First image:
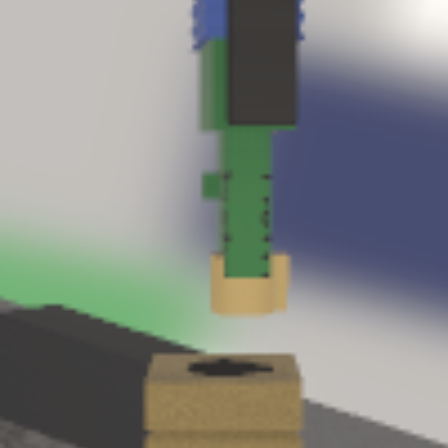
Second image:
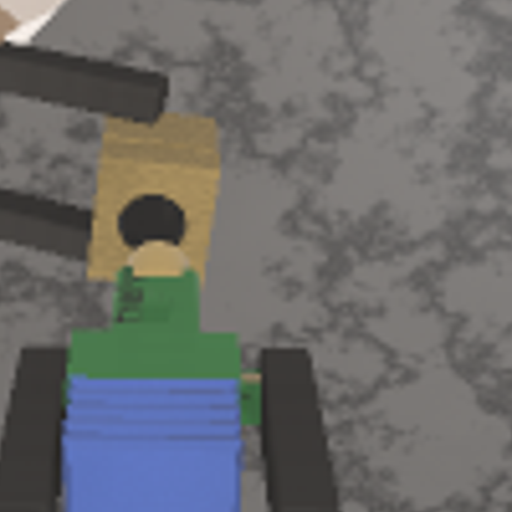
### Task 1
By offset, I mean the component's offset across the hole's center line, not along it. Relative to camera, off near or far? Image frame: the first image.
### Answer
Far
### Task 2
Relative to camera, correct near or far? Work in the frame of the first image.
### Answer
Near
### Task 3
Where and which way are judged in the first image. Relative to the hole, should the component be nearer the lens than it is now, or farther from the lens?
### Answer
Nearer
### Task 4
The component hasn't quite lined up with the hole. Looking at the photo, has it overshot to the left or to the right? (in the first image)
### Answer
It has overshot to the right.
